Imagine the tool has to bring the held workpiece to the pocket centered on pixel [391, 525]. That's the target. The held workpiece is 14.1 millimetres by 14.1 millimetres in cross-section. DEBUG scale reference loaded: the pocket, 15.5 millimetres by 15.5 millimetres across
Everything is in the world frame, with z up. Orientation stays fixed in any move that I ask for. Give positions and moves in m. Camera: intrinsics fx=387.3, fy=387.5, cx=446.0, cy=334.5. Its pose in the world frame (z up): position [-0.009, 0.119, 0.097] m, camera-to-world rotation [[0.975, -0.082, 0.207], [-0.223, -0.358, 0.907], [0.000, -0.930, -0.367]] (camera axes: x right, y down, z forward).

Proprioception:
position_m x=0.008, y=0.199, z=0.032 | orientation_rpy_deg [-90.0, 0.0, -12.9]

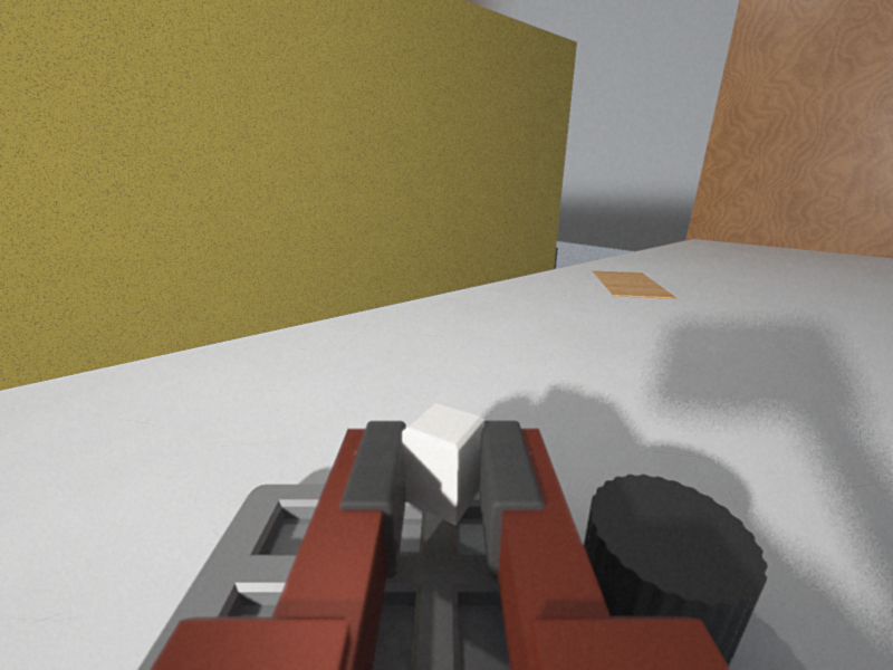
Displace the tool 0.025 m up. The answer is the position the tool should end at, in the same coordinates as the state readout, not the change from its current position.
x=0.008, y=0.199, z=0.057
